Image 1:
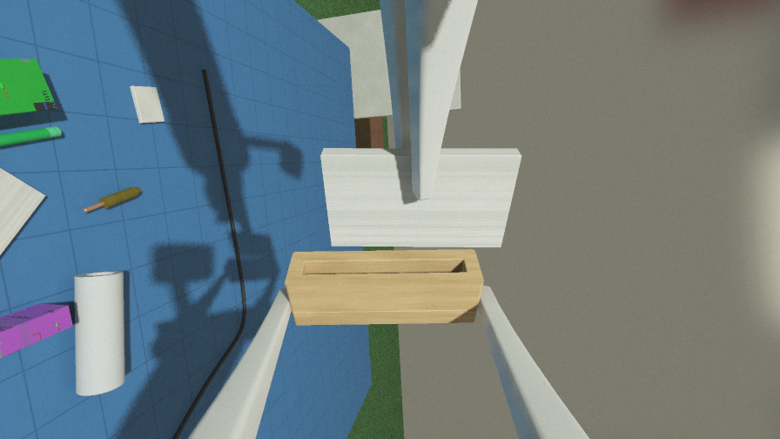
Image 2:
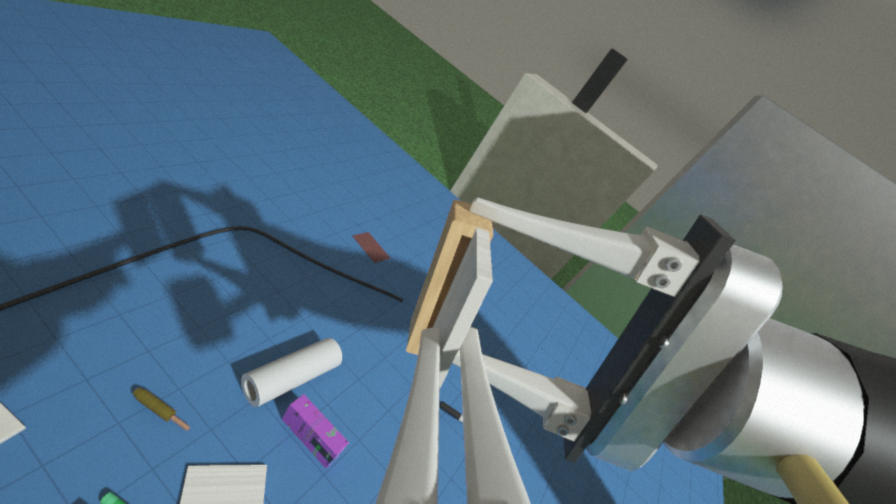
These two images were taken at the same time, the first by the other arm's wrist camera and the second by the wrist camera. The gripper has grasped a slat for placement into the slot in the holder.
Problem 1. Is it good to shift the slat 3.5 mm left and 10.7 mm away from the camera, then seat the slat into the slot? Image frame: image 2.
Not yet. Roll the slat 2° counterclockwise, as seen from its back end. Then make that move, and push it straight in.
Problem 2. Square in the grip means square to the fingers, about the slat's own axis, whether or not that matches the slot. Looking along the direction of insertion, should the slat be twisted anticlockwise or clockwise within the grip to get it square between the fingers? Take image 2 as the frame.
anticlockwise
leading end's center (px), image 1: [415, 242]
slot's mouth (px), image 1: [384, 266]
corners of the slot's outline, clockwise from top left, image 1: [304, 261], [463, 259], [466, 271], [301, 274]
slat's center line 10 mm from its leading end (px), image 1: [416, 220]
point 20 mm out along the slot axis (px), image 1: [383, 225]
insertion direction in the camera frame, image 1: [0.01, 0.79, 0.61]
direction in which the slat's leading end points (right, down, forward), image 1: [0.01, 0.81, 0.58]
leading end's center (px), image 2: [454, 291]
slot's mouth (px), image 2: [446, 296]
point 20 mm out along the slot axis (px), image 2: [445, 325]
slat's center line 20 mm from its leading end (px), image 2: [452, 322]
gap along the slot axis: 12.1 mm
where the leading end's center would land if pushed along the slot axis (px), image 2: [455, 276]
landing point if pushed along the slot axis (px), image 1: [414, 266]
